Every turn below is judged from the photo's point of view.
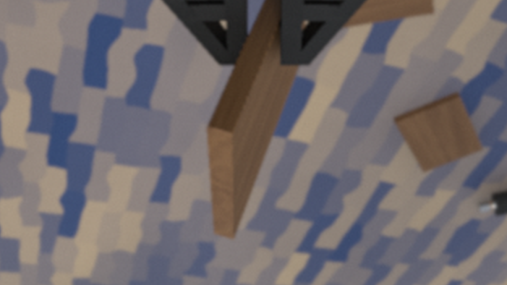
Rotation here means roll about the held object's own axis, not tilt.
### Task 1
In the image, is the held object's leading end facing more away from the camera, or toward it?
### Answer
Away

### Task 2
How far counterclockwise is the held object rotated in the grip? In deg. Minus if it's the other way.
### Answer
-18
